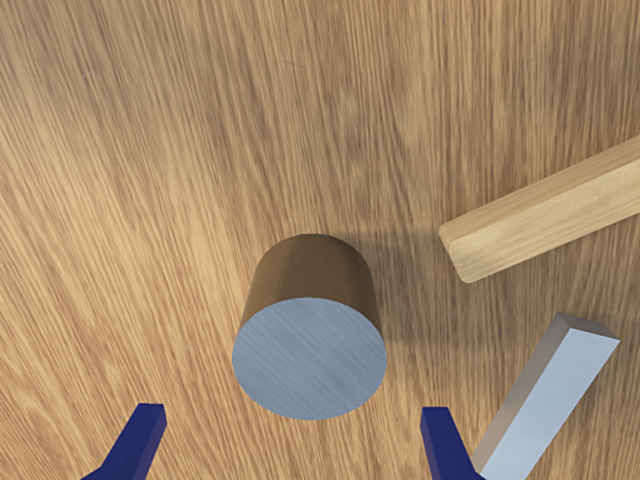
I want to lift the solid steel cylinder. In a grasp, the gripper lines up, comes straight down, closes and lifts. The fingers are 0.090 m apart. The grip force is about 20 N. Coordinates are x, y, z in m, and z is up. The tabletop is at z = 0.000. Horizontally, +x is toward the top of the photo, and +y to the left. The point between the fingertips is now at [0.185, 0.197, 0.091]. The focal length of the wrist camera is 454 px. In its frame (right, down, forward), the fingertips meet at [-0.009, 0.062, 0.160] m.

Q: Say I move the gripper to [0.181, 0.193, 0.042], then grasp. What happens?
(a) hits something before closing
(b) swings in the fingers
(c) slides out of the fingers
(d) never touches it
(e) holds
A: e

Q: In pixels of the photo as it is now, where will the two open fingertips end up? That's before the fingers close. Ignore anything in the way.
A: [209, 338] and [407, 340]

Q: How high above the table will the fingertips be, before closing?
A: 0.042 m

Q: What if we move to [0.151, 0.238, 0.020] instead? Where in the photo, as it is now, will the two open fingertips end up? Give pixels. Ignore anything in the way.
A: [141, 358] and [311, 360]

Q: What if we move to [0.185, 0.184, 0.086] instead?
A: [203, 405] and [452, 408]

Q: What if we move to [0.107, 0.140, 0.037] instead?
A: [325, 446] and [494, 448]

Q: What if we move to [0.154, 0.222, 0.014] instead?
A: [173, 346] and [340, 348]
